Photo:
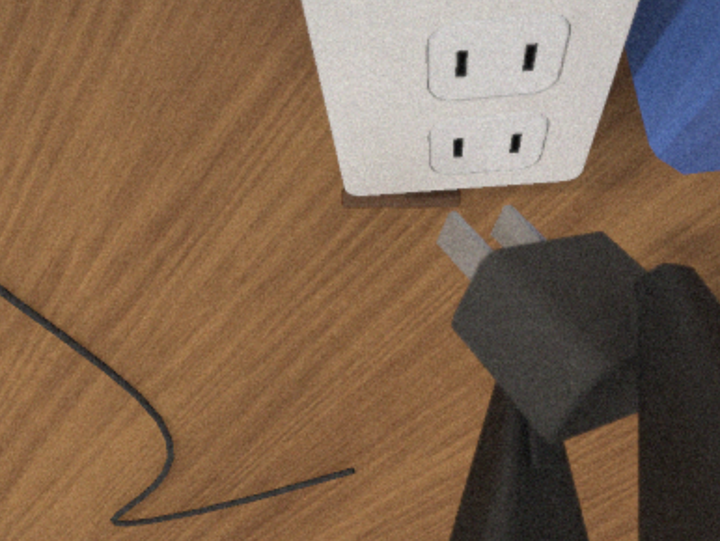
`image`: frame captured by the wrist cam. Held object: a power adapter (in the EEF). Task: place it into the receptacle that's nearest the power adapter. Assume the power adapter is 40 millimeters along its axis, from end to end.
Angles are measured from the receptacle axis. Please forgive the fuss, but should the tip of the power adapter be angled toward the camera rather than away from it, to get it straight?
Yes
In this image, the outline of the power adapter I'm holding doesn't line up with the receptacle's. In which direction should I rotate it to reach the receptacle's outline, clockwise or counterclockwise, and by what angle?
Counterclockwise, 28°.
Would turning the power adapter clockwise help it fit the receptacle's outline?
No.
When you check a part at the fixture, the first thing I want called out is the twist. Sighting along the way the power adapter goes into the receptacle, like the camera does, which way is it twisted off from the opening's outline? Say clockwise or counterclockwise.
clockwise
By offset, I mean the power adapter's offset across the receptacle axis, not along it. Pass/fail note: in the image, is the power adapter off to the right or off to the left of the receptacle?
Off to the left
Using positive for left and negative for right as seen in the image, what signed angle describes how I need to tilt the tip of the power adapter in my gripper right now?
-32°
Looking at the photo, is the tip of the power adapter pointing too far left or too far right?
It's pointing too far left.
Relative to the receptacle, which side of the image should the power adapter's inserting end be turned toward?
Right
